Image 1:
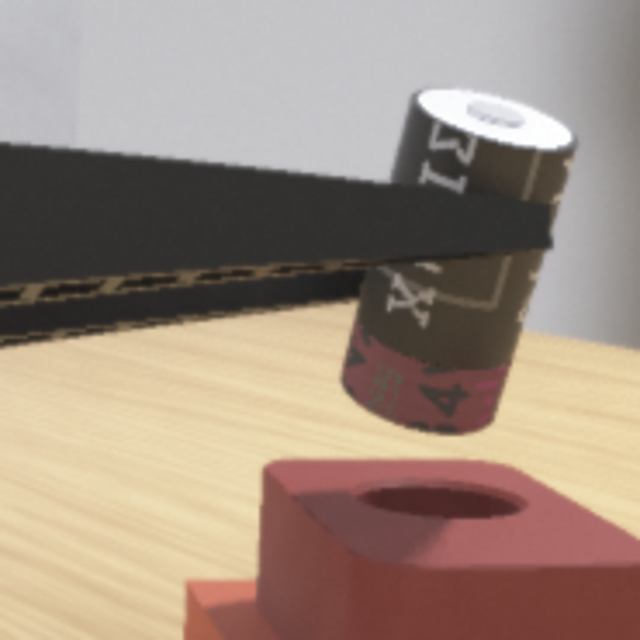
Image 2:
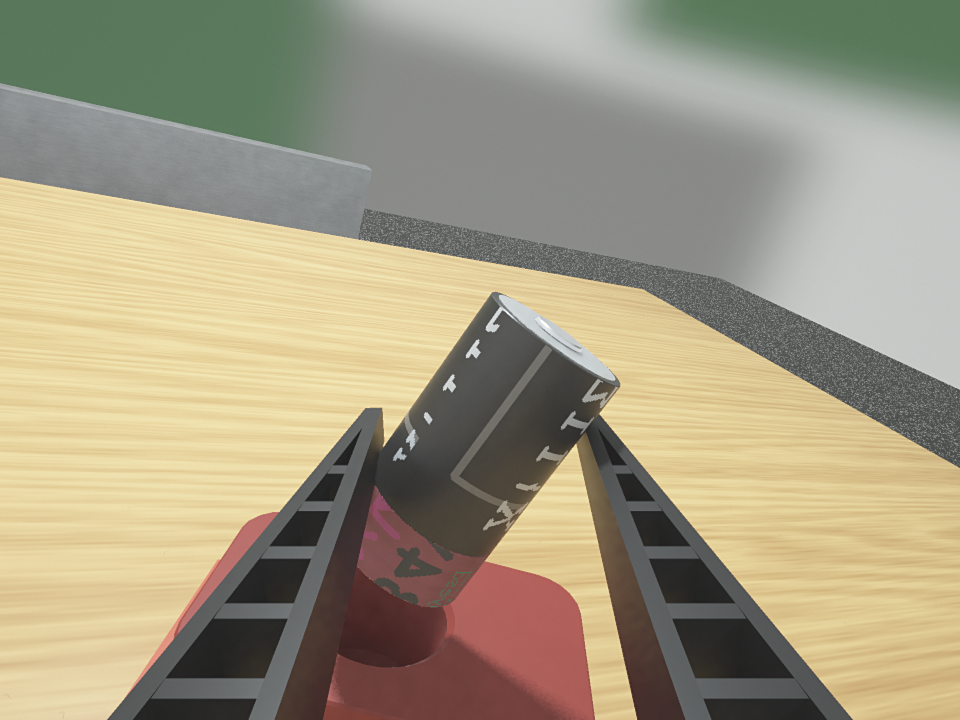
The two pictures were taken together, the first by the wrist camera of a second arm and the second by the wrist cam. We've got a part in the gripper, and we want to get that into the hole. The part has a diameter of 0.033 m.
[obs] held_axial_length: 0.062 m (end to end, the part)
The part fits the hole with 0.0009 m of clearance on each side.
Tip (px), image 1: [417, 395]
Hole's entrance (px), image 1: [438, 497]
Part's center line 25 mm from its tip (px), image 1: [448, 286]
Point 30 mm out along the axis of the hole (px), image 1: [449, 355]
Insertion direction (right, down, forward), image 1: [-0.06, 0.97, 0.25]
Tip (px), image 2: [398, 552]
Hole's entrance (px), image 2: [380, 607]
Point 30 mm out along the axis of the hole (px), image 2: [407, 505]
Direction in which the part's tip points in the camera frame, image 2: [-0.57, 0.79, 0.22]
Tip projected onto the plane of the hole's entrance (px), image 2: [378, 626]
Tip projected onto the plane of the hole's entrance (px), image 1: [410, 498]
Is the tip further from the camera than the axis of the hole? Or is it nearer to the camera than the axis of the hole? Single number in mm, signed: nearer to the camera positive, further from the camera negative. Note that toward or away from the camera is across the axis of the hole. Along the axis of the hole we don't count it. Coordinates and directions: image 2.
6.4
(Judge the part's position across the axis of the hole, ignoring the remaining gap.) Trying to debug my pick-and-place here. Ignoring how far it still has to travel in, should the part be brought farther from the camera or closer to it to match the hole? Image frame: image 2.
Farther
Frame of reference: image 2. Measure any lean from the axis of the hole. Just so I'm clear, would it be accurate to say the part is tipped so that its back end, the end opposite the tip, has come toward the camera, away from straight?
No
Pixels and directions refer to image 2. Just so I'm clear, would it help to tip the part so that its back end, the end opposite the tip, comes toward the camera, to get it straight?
Yes
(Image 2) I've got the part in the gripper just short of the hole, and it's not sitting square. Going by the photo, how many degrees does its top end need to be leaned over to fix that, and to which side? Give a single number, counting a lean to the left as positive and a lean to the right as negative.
20°
